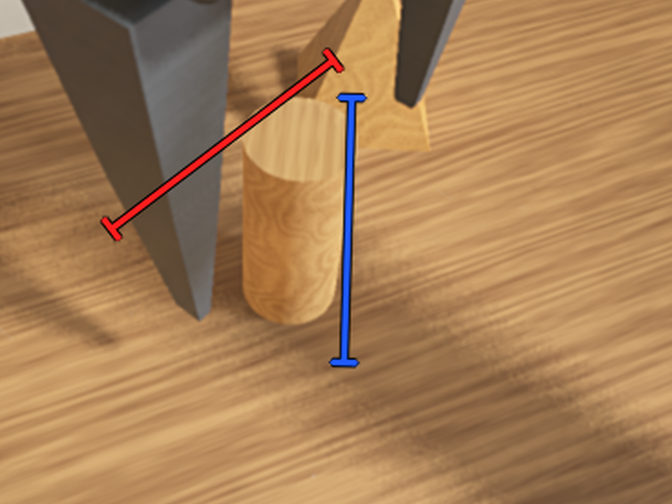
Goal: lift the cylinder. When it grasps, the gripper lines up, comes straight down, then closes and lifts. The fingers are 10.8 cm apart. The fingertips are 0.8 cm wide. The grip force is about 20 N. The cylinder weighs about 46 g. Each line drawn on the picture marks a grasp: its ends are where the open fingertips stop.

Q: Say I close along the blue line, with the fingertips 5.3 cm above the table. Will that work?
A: No.
